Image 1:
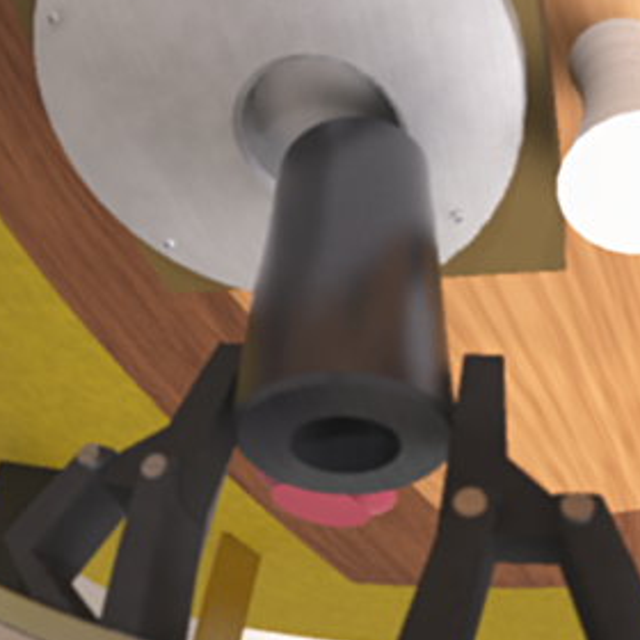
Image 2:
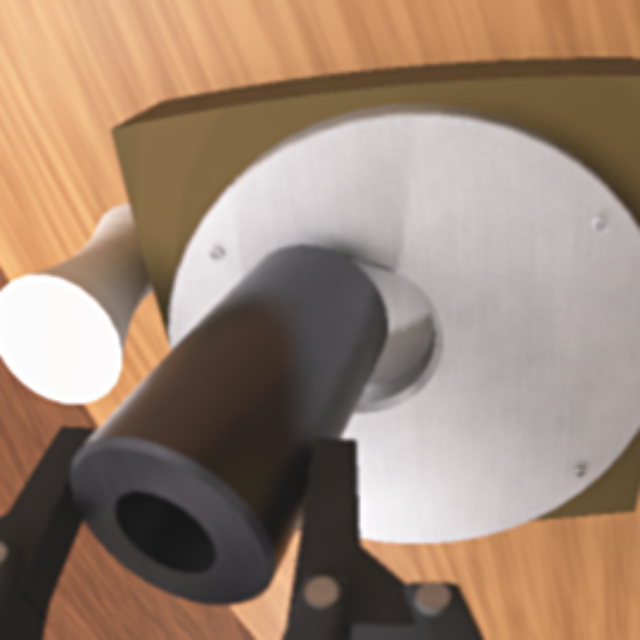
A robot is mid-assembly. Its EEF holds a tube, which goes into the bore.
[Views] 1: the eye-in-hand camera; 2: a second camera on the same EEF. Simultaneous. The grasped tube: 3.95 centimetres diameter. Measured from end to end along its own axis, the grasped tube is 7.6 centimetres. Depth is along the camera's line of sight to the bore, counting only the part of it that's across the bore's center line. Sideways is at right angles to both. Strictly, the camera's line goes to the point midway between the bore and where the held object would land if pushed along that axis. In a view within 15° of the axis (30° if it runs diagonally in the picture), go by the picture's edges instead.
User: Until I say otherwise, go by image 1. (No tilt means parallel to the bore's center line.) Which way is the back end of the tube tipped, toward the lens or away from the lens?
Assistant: Toward the lens

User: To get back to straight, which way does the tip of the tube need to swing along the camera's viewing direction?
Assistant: Toward the camera

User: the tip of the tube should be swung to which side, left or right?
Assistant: right

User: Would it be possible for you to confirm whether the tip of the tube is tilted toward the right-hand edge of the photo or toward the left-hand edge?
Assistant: It is tilted toward the left-hand edge.

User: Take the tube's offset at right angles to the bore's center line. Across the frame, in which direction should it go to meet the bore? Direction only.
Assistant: left

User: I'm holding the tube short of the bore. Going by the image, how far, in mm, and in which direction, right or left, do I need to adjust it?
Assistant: 13.7 mm, left

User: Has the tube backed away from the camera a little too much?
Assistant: Yes

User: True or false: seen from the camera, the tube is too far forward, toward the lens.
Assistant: False

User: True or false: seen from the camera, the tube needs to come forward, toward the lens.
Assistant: True
